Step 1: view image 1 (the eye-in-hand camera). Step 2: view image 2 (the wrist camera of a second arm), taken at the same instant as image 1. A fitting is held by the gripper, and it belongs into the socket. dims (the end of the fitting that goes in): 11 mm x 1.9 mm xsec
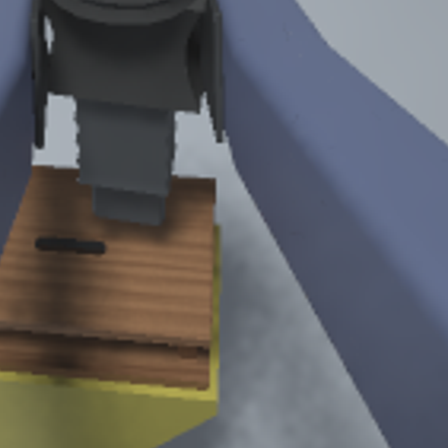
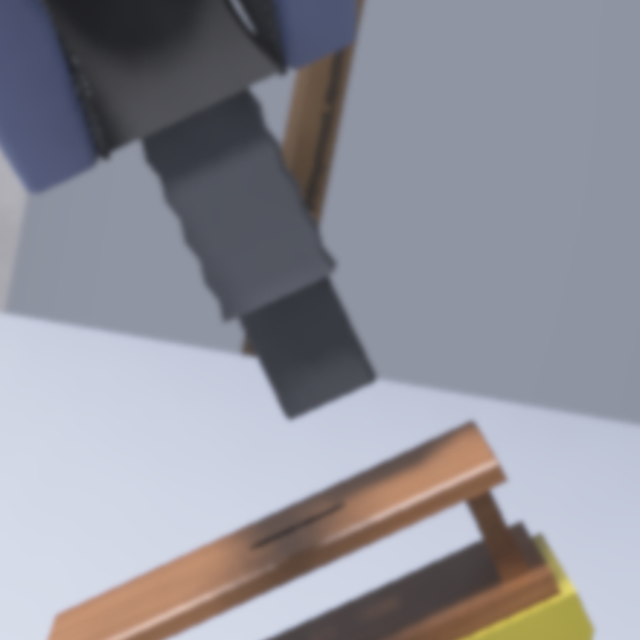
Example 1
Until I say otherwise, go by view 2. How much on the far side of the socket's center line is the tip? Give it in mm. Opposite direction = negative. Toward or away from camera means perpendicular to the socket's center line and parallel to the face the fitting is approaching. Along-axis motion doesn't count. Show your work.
View 2: tip at (332, 400), socket at (298, 526)
View 1: tip at (128, 216), socket at (70, 245)
Let g be the gap along the axis, d the offset away from view 2's camera, and s the offset to the right in view 2
s ≈ 9.3 mm
In view 2 it looks 10.5 mm out along the axis: 0.98 g + 0.18 d = 10.5
In view 1 it looks 3.5 mm out along the axis: 0.53 g + 0.84 d - 0.11 s = 3.5
Solving: g = 11.0 mm, d = -1.6 mm
Answer: -1.6
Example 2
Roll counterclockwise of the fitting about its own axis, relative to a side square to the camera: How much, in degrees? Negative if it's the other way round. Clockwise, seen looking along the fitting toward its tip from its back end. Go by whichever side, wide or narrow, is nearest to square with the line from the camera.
-6
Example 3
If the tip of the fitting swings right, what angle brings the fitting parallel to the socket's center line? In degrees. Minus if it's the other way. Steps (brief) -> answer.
Tip at (332, 400)
30 mm back along its center line: (213, 151)
If it were straight, that would be at (213, 151)
The difference has a component of 0.0 px left
At about 9.24 px/mm, that's 0.0 / 9.24 = 0.0 mm
Its back end leans asin(0.0 / 30) = 0° that way
Answer: 0
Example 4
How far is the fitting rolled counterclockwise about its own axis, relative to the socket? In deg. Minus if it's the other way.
-4
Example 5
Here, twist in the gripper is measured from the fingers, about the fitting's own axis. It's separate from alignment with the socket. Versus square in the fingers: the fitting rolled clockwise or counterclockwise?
clockwise
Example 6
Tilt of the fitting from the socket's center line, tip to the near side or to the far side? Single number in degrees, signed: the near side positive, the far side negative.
0
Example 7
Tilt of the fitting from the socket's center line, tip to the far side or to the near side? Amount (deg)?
0 deg
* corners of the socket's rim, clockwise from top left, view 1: (36, 235), (107, 241), (105, 255), (34, 249)
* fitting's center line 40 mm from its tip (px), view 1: (125, 38)
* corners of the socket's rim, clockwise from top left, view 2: (250, 546), (344, 502), (345, 506), (250, 550)
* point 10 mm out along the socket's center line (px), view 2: (258, 444)
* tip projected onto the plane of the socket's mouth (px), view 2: (376, 492)
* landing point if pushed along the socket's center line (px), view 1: (129, 257)
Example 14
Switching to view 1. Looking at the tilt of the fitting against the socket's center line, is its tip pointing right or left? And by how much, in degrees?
0 deg
